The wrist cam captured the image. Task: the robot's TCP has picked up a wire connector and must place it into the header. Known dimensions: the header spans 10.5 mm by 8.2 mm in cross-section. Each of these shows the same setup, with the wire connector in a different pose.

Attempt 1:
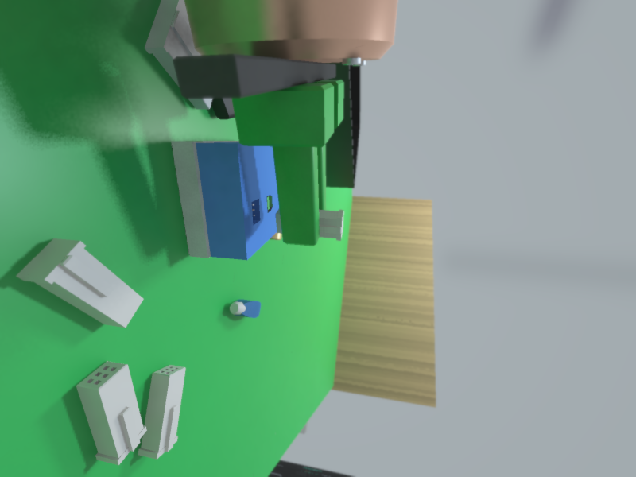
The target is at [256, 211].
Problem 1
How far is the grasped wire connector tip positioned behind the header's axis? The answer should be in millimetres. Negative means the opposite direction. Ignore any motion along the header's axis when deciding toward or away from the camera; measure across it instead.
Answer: 3

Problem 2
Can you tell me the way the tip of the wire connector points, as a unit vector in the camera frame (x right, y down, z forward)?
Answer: [-0.99, -0.09, 0.14]

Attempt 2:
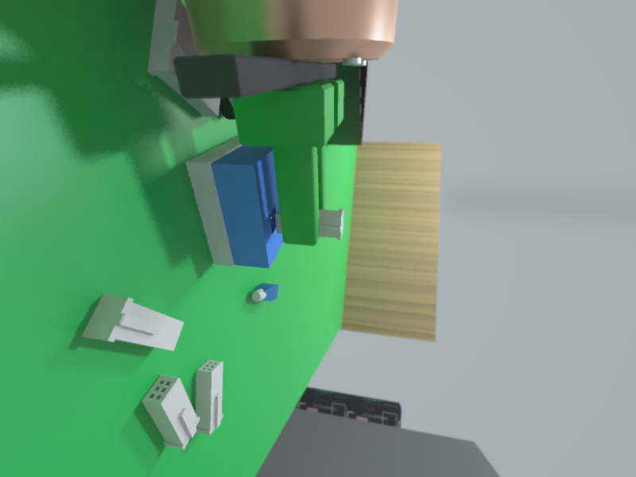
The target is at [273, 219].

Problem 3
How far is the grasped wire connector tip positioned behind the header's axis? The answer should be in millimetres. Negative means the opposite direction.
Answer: 0

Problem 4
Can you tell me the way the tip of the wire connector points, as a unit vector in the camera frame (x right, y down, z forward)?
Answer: [-0.98, -0.07, 0.17]

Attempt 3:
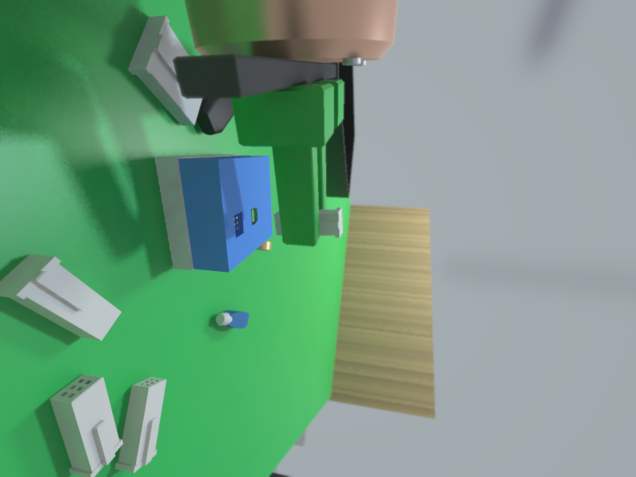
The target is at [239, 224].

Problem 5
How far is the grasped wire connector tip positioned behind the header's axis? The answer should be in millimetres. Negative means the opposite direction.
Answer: 3

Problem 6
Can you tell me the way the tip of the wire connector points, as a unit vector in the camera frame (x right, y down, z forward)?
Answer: [-0.97, -0.01, 0.26]

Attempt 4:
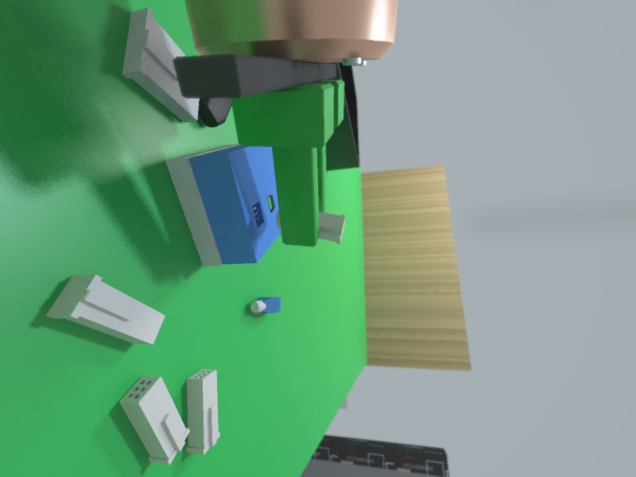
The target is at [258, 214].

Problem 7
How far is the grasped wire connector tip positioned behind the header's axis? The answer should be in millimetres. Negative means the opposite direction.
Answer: 0

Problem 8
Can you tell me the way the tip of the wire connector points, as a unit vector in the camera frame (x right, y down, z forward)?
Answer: [-0.97, -0.20, 0.11]

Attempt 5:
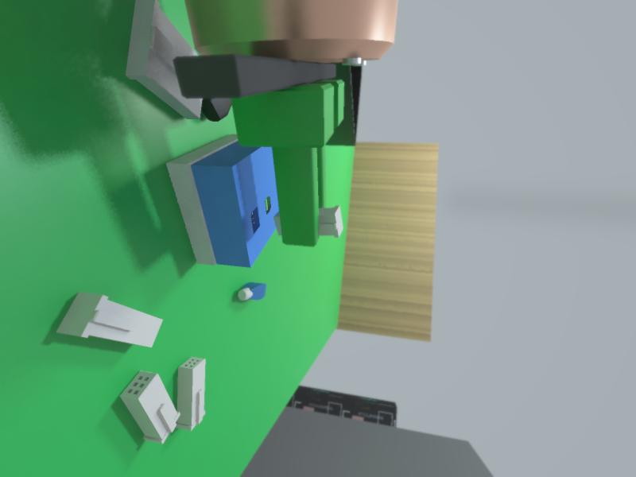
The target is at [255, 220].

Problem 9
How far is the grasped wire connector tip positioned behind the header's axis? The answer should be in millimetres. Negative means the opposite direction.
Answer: 1

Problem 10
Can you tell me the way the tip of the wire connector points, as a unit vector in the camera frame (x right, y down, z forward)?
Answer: [-0.94, 0.00, 0.35]

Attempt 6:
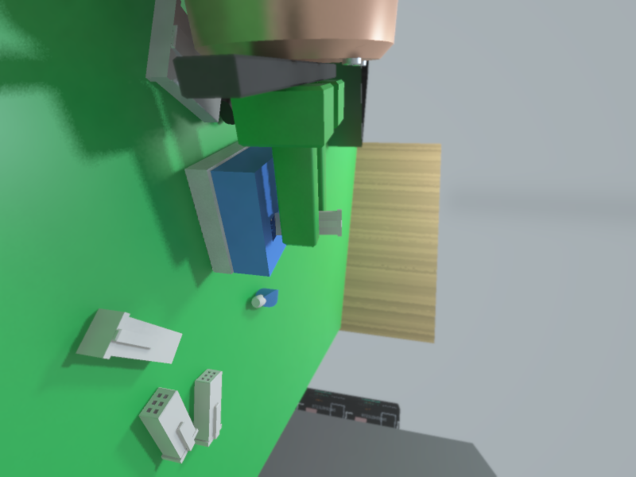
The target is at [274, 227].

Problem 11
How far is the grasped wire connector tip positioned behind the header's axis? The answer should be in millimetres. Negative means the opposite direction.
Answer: 0

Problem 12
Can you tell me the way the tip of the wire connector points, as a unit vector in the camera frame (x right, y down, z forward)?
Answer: [-1.00, 0.01, 0.08]

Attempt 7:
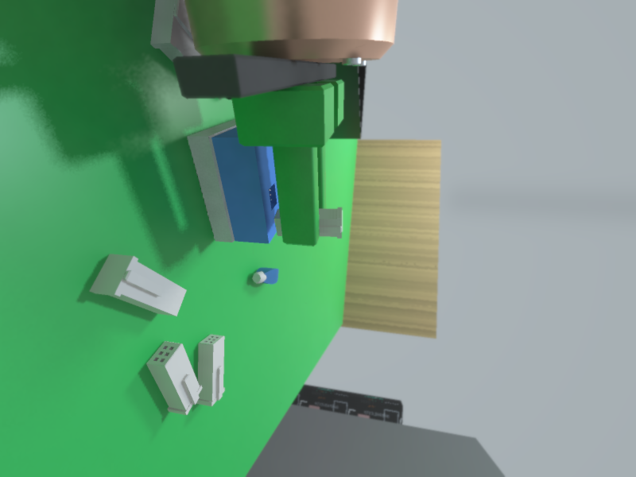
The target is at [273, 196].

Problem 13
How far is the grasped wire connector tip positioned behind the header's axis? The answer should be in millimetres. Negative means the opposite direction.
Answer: -6

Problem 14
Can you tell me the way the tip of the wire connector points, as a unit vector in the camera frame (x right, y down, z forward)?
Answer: [-0.99, -0.01, 0.11]

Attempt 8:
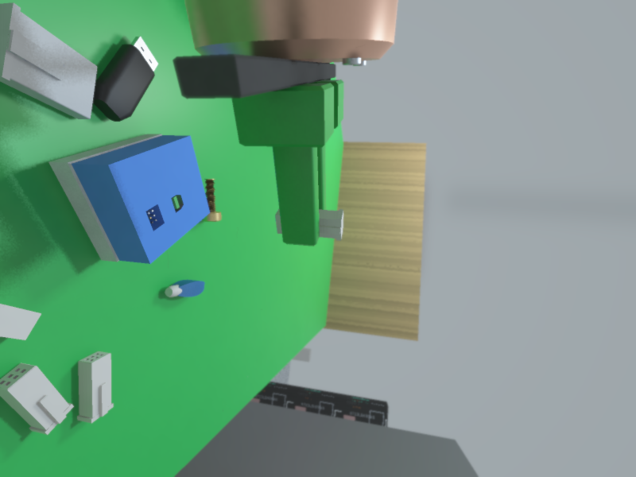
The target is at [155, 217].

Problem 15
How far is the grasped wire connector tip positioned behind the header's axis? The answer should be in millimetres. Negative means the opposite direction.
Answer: 4

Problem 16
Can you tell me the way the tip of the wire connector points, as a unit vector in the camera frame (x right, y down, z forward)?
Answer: [-0.98, -0.09, 0.15]
